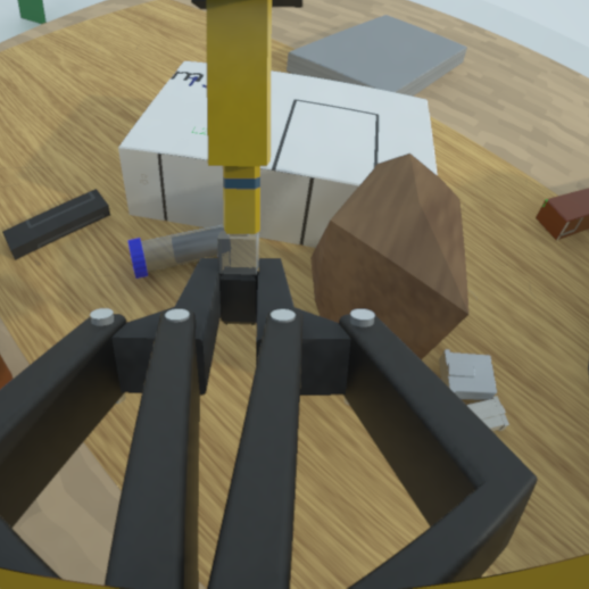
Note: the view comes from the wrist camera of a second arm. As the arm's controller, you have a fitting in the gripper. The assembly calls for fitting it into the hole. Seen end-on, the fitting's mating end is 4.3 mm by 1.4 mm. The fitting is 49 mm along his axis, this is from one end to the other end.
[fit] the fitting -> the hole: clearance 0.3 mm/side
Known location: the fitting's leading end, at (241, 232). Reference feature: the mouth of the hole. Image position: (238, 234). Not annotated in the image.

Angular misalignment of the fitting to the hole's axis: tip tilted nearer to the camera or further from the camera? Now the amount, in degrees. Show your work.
If it were straight, the fitting would be seen about 72° from end-on
It's seen about 74° from end-on
Its back end leans 74 - 72 = 2° further from the camera, so its tip points nearer to the camera
Final answer: Nearer, 2°
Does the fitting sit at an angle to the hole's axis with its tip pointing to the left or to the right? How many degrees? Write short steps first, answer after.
Tip at (241, 232)
20 mm back along its center line: (240, 57)
If it were straight, that would be at (238, 57)
The difference has a component of 1.4 px to the right
At about 9.28 px/mm, that's 1.4 / 9.28 = 0.2 mm
Its back end leans asin(0.2 / 20) = 1° that way, so its tip points to the left
Final answer: Left, 1°
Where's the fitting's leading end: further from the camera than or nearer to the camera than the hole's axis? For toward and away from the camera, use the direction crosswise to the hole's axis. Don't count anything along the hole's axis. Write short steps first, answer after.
Tip at (241, 232), hole at (238, 234)
Gap along the axis ≈ 20.2 mm
Pushed straight in, it lands at (244, 377)
Its miss has a component of 131.4 px nearer to the camera
Scale that way ≈ 2.17 px/mm
Offset = 131.4 / 2.17 = 60.6 mm
Final answer: Nearer
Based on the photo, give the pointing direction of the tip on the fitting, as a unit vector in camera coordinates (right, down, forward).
[0.00, 0.93, 0.37]
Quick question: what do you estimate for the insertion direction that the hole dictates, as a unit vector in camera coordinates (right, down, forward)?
[0.00, 0.92, 0.40]
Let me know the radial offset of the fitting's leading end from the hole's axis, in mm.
60.5 mm
